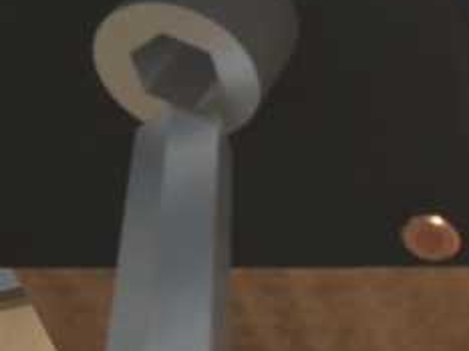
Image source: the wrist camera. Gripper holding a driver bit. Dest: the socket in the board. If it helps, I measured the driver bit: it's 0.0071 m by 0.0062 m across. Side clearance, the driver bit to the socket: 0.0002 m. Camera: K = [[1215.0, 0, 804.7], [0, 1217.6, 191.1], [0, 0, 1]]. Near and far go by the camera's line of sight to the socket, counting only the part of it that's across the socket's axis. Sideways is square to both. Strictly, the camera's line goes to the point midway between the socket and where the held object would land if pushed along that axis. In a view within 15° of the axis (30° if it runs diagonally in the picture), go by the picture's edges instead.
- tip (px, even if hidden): [185, 137]
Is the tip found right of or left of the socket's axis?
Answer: right
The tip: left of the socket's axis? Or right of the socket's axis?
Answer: right
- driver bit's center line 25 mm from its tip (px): [169, 336]
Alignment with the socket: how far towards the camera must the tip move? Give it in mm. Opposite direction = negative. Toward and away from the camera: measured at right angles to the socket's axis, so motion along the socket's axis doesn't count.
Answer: 4
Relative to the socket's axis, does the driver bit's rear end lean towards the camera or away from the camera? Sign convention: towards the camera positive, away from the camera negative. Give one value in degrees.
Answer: 15
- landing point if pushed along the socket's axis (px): [195, 122]
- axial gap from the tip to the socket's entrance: 2 mm
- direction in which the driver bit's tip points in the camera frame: [-0.35, -0.55, 0.76]
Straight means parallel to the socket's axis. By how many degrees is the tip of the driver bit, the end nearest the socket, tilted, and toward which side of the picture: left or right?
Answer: 14° to the left
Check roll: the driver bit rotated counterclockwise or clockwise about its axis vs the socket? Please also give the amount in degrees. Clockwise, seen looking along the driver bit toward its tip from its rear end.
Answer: counterclockwise, 1°
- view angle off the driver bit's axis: 31°
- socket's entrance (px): [177, 73]
